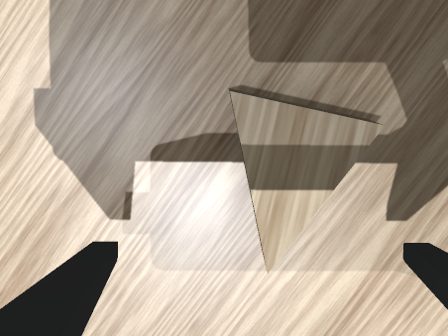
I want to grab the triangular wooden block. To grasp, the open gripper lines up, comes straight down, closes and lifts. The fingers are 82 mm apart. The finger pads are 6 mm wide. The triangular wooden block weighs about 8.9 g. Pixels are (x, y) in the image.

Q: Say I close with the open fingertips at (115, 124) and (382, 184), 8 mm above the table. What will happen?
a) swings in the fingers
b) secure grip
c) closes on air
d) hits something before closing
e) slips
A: b
